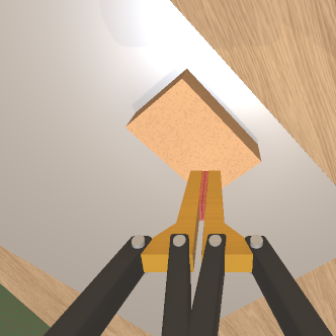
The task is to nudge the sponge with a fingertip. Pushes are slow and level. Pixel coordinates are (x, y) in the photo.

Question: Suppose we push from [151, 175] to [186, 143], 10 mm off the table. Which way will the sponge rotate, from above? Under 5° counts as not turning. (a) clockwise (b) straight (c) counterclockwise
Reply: b
